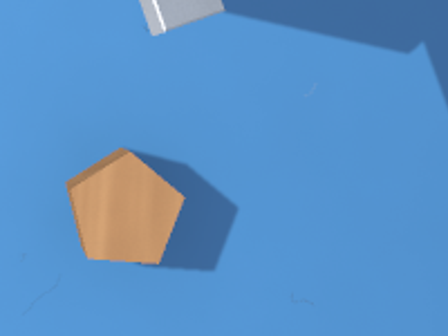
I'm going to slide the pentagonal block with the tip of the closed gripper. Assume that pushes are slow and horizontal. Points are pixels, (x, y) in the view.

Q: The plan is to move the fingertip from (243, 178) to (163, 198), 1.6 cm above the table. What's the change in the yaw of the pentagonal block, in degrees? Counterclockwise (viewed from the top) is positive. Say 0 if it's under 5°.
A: 0

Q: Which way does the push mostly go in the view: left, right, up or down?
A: left
